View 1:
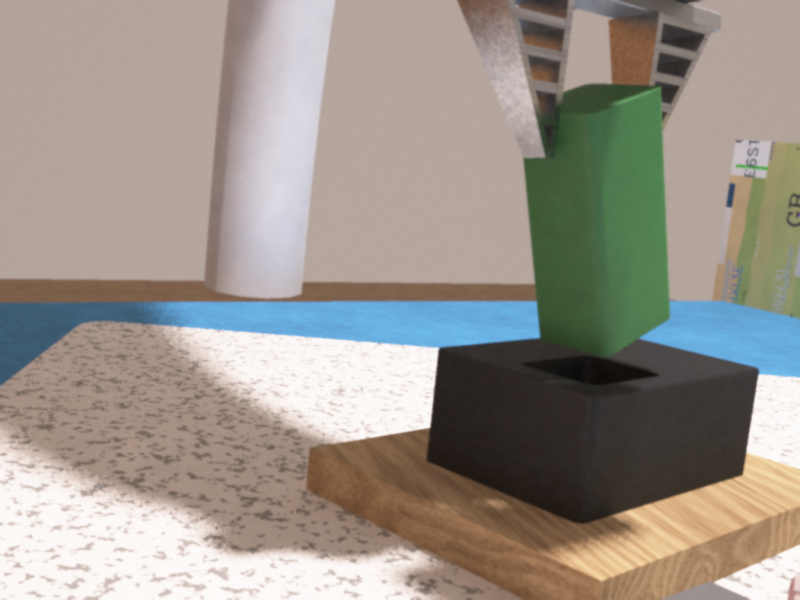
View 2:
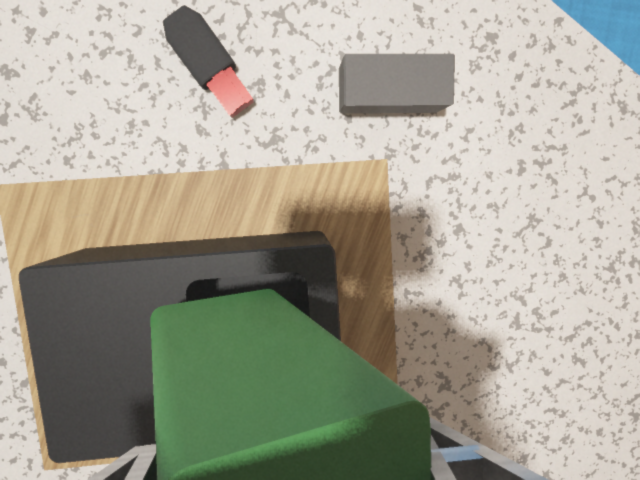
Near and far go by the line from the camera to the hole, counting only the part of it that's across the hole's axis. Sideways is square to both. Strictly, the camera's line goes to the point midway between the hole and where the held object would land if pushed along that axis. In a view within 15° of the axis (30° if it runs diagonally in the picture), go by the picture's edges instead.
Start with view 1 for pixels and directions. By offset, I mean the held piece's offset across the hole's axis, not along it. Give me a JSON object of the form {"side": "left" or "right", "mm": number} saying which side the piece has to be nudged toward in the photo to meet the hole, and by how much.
{"side": "left", "mm": 2.7}

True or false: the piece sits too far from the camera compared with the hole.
True

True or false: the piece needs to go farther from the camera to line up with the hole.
False

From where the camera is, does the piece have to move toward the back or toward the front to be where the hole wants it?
front

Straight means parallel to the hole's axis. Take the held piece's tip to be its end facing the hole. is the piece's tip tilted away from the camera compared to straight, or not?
yes

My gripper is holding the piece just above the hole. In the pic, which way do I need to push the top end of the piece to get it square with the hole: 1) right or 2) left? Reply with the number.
1
